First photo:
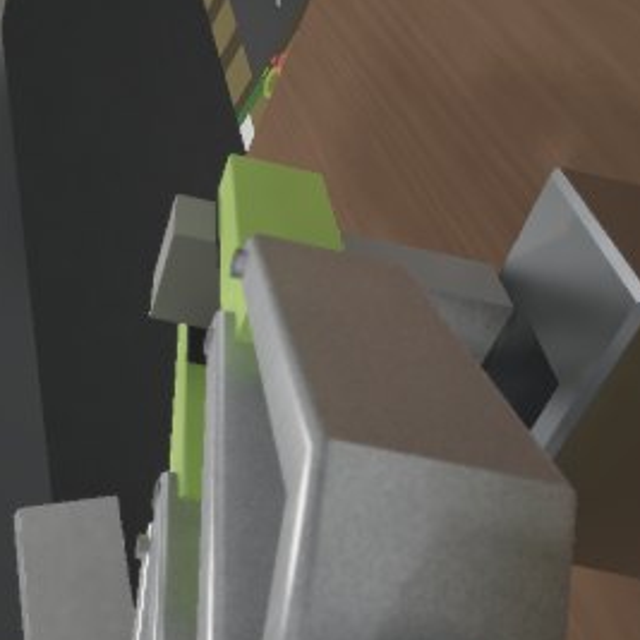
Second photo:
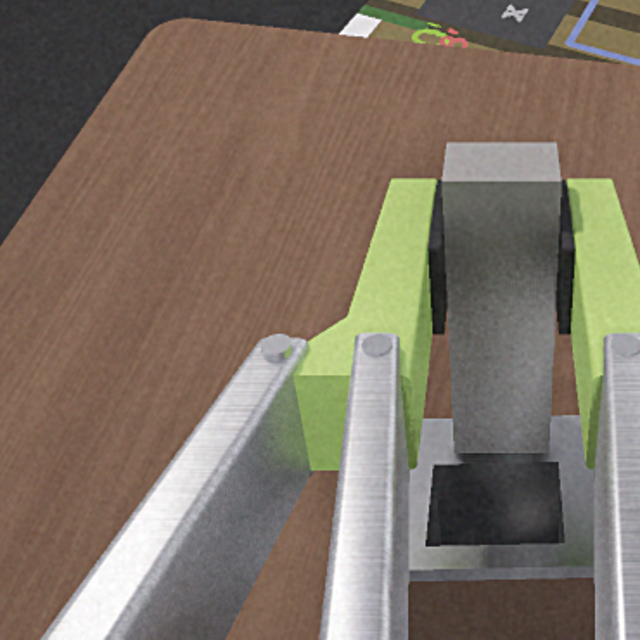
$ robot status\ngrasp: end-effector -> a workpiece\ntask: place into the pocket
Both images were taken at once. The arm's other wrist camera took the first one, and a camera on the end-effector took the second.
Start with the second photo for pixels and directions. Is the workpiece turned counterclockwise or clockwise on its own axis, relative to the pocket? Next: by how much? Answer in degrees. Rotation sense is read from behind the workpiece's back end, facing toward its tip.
0 degrees
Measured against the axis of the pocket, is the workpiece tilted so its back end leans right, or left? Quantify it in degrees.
2 degrees right
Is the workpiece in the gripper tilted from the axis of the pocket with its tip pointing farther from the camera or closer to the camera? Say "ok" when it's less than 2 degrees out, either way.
Farther
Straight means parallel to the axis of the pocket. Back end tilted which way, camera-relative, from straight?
Toward the camera.
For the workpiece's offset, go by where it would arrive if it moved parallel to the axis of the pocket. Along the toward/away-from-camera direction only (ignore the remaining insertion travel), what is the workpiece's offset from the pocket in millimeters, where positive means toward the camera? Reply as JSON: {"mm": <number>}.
{"mm": -21.6}
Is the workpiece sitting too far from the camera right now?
Yes
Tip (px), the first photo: (481, 324)
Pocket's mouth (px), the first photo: (508, 397)
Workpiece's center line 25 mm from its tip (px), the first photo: (375, 301)
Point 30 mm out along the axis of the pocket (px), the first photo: (365, 366)
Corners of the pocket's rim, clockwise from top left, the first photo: (523, 307), (559, 384), (494, 489), (468, 408)
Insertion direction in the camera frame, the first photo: [0.98, 0.21, 0.03]
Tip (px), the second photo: (501, 428)
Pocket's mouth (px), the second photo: (495, 501)
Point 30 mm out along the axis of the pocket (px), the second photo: (489, 398)
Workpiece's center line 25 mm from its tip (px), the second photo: (501, 350)
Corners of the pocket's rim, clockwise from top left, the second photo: (433, 464), (558, 461), (565, 543), (425, 546)
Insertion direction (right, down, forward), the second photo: [0.03, 0.87, 0.50]
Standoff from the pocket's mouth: 0.9 mm
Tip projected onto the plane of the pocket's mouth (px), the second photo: (501, 430)
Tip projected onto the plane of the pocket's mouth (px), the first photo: (484, 325)
